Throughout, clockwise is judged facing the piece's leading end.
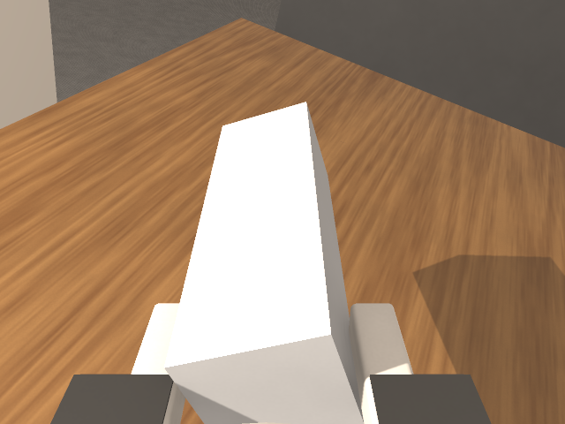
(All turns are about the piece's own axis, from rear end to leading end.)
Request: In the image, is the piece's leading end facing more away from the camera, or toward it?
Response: Away

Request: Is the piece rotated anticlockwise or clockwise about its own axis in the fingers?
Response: Clockwise
